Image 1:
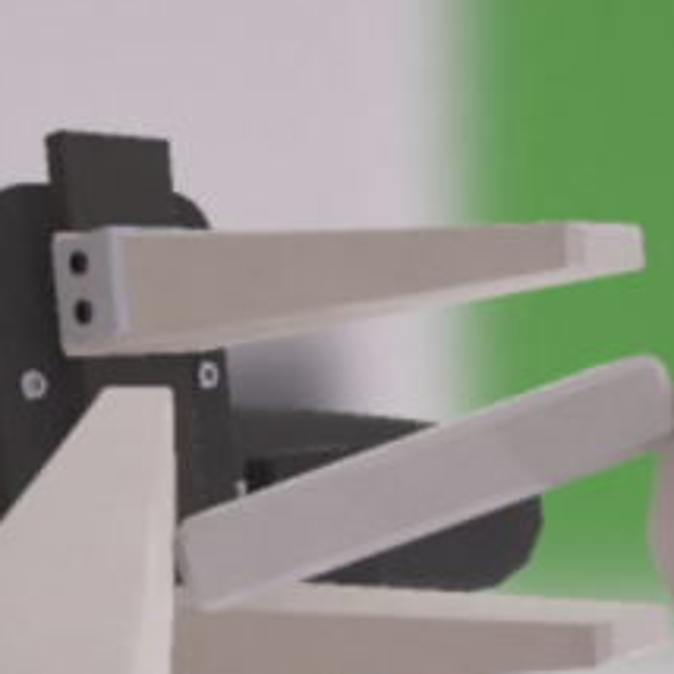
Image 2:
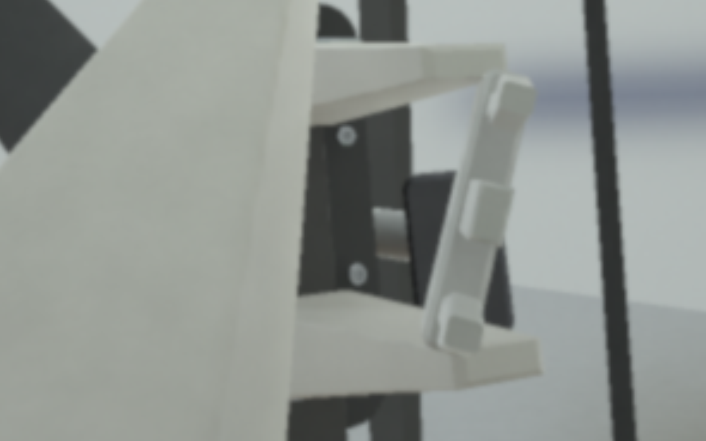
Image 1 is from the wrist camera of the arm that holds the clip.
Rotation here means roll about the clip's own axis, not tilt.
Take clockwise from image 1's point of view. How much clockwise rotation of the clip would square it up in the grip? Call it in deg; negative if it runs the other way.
20

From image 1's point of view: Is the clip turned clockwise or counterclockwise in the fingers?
counterclockwise

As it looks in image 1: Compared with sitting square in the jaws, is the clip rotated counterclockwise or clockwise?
counterclockwise

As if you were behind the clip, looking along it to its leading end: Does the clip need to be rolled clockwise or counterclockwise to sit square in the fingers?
clockwise
